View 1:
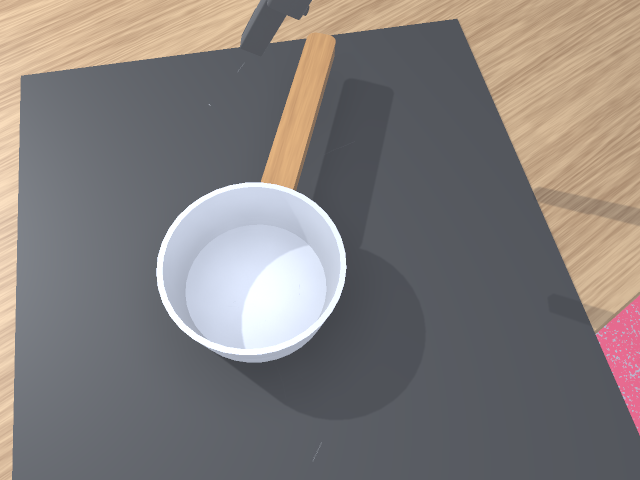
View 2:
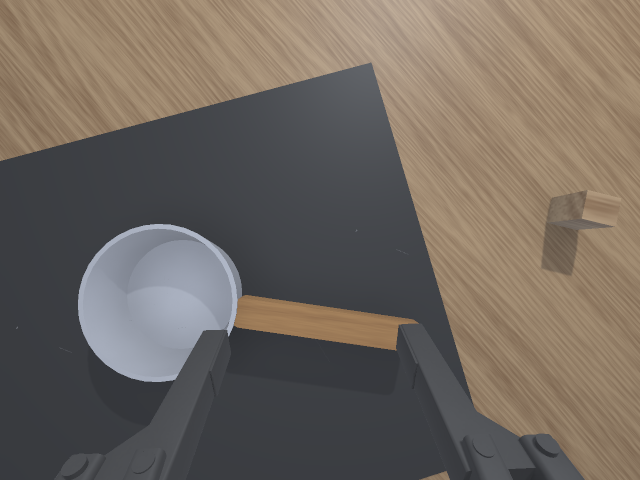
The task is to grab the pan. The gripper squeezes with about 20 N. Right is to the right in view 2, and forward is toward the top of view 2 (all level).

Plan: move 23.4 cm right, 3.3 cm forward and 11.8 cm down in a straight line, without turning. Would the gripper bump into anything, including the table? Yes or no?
No
